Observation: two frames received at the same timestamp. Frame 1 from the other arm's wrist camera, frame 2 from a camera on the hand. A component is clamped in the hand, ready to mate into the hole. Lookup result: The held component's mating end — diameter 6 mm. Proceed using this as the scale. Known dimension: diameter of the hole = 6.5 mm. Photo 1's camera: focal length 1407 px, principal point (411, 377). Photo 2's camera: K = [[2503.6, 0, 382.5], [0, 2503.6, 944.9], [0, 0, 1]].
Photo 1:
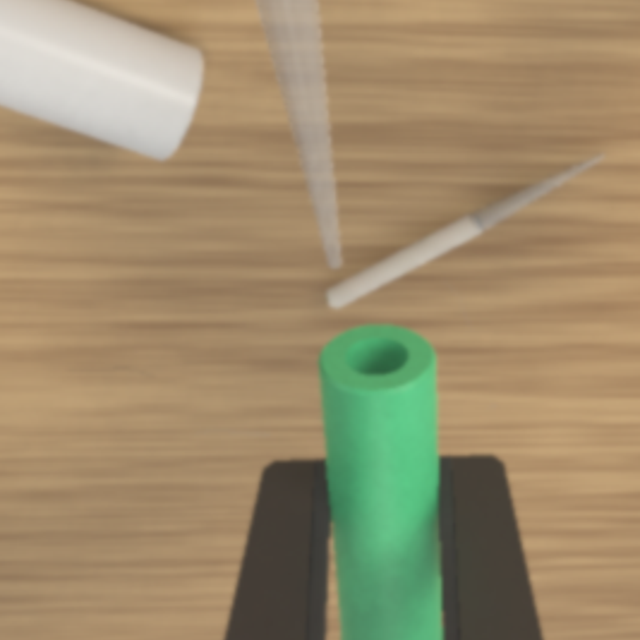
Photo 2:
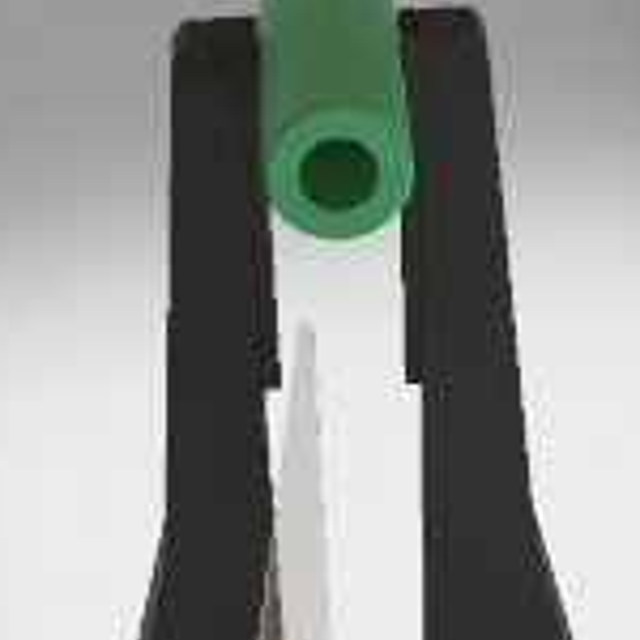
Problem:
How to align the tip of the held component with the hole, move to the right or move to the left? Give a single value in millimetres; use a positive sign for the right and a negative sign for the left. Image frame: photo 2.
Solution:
3.3
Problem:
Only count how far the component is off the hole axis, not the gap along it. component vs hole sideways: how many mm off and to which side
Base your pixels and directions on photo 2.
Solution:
3.3 mm, left
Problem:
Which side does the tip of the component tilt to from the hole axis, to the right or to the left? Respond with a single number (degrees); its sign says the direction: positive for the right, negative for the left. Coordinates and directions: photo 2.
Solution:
4
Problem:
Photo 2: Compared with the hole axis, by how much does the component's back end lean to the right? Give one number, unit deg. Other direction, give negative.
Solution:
-4
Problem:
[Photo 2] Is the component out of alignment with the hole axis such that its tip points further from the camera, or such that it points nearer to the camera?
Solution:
Nearer
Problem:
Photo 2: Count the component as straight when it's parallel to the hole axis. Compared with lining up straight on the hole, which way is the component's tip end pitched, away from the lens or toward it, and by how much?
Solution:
Toward the lens, 11°
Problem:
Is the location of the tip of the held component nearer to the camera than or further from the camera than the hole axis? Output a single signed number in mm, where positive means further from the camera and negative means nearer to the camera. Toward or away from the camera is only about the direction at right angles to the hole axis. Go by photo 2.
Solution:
4.8
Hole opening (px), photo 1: (376, 356)
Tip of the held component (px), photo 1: (335, 264)
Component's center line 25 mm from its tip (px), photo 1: (294, 38)
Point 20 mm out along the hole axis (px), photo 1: (367, 183)
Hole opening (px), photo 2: (338, 175)
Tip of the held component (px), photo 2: (306, 327)
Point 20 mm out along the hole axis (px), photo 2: (348, 309)
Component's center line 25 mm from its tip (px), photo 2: (297, 571)
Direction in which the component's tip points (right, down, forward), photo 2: [0.01, -0.84, 0.55]
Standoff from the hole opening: 14.4 mm
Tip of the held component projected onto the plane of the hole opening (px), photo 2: (301, 232)
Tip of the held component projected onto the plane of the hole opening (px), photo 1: (343, 386)
